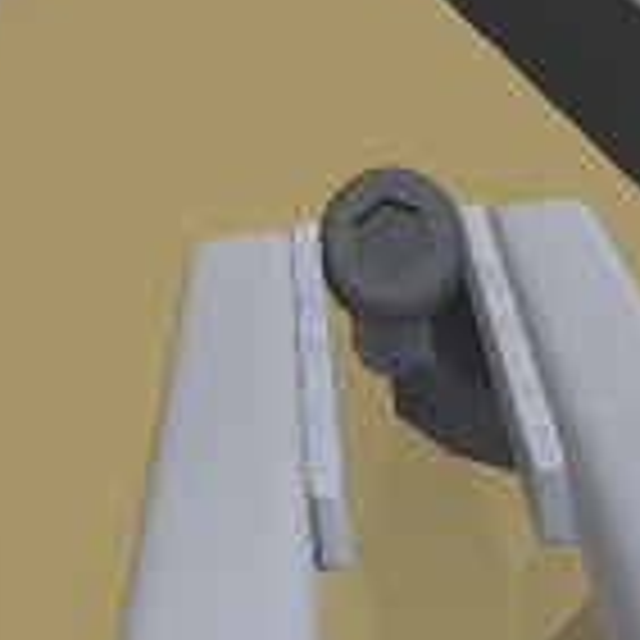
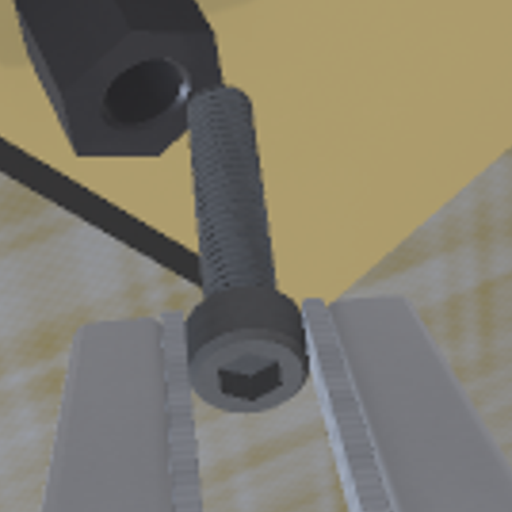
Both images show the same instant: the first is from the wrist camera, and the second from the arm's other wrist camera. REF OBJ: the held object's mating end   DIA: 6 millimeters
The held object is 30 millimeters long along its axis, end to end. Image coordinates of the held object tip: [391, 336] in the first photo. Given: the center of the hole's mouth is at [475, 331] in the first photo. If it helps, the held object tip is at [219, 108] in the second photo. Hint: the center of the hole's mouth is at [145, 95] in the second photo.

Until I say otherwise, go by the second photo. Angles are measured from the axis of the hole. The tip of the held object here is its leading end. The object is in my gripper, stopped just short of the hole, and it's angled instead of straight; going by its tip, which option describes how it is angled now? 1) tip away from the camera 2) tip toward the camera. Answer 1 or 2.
1
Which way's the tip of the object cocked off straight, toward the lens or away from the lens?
Away
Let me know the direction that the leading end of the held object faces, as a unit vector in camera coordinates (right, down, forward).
[-0.08, -0.52, 0.85]
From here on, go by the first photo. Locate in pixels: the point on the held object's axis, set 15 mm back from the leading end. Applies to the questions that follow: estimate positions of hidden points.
[391, 289]
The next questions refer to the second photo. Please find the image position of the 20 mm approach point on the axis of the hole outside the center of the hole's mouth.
[233, 261]
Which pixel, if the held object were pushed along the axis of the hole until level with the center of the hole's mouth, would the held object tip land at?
[199, 74]
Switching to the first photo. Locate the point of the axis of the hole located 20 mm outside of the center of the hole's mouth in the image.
[390, 258]
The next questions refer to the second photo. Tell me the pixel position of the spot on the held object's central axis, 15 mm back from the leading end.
[233, 234]
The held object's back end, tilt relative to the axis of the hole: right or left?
left
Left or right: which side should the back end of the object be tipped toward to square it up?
Right
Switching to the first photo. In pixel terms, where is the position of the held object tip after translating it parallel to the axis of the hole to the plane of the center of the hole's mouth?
[410, 351]
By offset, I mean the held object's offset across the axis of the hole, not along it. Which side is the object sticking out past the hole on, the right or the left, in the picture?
left
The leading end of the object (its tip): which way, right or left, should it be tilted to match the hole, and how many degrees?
Right, 18°
